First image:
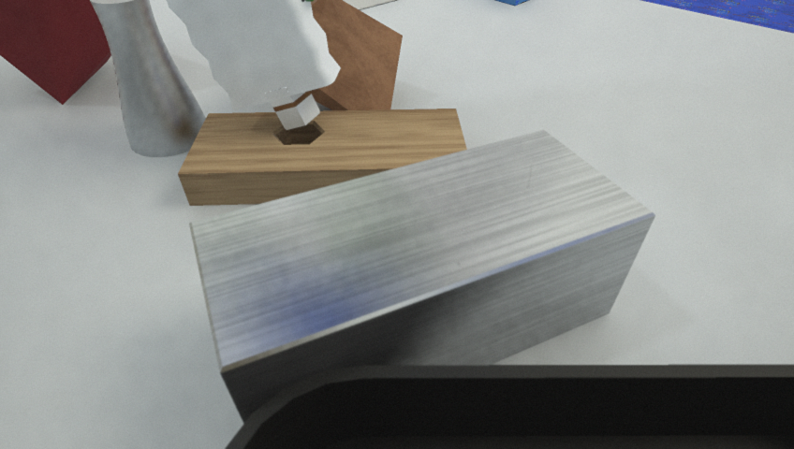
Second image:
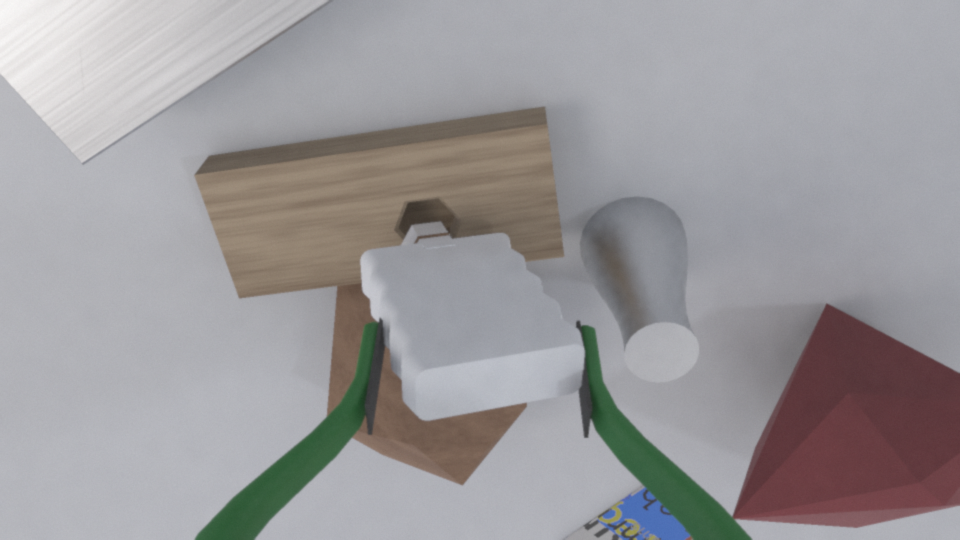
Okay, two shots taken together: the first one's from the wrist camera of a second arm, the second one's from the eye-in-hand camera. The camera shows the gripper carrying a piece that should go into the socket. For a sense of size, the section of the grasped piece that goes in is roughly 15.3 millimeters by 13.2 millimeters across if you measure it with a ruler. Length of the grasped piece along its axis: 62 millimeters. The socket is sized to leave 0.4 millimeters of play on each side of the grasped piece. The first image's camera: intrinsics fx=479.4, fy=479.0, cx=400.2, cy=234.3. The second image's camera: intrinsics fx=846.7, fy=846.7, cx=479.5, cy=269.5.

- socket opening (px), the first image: (298, 132)
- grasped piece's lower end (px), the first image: (301, 117)
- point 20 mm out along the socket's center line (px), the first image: (289, 76)
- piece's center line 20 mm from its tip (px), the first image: (272, 63)
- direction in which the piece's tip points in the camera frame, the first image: [0.32, 0.70, 0.64]
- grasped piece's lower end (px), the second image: (426, 245)
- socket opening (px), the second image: (427, 225)
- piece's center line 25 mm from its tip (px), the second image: (451, 291)
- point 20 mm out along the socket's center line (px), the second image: (421, 264)
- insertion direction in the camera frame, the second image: [0.03, -0.51, 0.86]
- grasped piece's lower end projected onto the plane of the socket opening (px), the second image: (427, 239)
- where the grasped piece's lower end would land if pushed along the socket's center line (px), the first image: (302, 126)
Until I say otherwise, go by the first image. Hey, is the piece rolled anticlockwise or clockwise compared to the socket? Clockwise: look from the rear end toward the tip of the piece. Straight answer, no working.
clockwise
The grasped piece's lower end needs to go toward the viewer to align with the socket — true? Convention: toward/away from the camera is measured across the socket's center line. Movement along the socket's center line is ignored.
yes
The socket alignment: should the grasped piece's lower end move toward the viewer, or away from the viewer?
toward
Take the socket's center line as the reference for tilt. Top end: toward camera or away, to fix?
toward
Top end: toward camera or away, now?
away
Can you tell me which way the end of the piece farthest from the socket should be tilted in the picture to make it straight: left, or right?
Right
